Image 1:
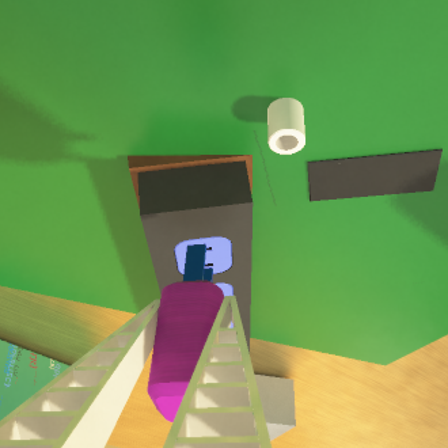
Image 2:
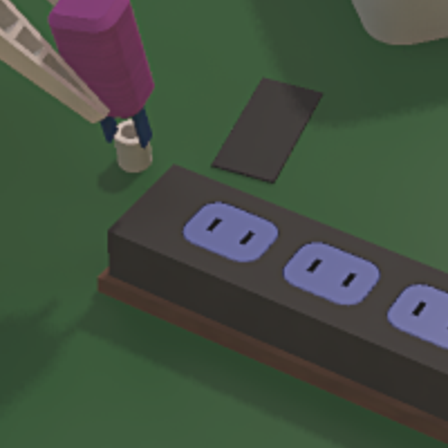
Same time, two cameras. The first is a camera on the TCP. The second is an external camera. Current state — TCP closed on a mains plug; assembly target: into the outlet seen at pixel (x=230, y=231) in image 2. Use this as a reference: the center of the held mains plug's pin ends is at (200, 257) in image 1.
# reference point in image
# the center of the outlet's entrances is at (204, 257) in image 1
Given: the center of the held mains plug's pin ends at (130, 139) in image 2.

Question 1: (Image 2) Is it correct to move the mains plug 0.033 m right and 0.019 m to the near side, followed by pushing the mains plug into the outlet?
No. Tilt the mains plug's back end 12 degrees right and 4 degrees to the far side, pivoting on its tip. Twist it 7 degrees clockwise, as seen from its back end. Then make that move, and slide it straight in.
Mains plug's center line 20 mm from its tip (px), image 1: (195, 305)
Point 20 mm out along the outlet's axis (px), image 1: (209, 300)
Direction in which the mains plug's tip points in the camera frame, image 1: [0.05, -0.79, 0.61]
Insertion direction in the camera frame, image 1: [-0.12, -0.86, 0.50]
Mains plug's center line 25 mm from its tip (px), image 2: (111, 81)
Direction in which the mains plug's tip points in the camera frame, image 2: [0.16, 0.62, 0.77]
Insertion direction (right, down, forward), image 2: [-0.05, 0.69, 0.73]
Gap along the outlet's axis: 0.023 m
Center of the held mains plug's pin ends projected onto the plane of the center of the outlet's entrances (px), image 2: (131, 193)
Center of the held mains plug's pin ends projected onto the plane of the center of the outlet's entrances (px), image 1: (194, 203)
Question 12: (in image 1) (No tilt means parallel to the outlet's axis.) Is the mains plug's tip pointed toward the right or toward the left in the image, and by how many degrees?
Toward the right, 10°
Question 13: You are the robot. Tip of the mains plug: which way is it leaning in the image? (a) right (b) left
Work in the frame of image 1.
a
